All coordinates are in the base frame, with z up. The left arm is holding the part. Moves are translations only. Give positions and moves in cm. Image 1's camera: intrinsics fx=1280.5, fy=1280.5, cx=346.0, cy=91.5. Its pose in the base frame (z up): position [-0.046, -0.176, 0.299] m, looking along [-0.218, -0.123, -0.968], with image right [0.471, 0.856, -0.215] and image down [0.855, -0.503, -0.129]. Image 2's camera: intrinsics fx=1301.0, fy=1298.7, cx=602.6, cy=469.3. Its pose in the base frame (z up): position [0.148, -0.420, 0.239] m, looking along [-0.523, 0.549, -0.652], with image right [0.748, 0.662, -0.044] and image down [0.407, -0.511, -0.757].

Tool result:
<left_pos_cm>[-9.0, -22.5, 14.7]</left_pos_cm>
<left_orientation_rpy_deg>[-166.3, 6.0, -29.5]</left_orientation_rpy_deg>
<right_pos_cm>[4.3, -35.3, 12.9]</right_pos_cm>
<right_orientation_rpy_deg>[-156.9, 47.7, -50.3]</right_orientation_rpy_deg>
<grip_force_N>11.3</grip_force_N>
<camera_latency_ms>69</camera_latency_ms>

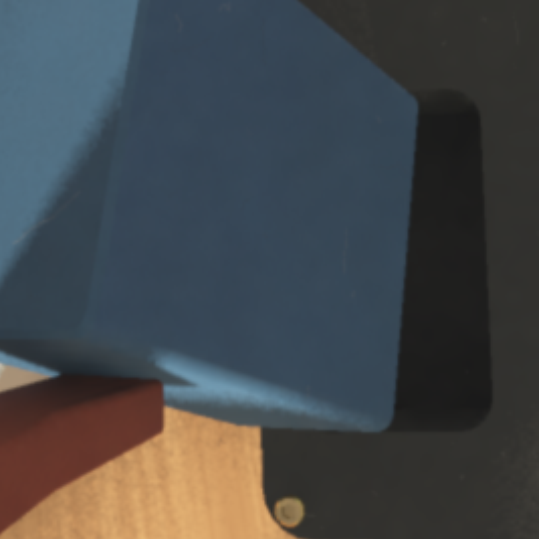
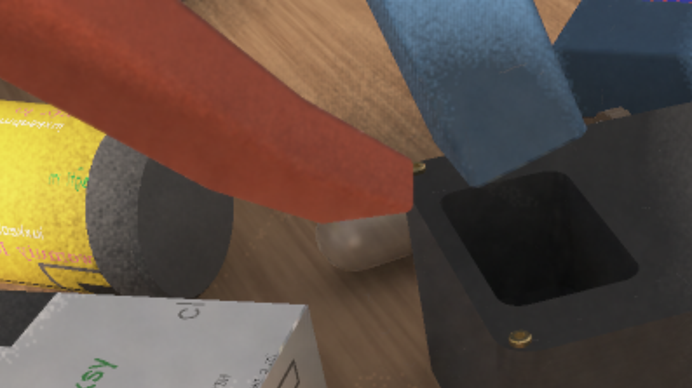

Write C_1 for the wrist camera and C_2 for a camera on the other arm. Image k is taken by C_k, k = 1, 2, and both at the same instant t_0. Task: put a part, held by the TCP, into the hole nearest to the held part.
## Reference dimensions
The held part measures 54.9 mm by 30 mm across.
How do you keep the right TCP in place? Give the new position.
[4.3, -35.3, 12.9]
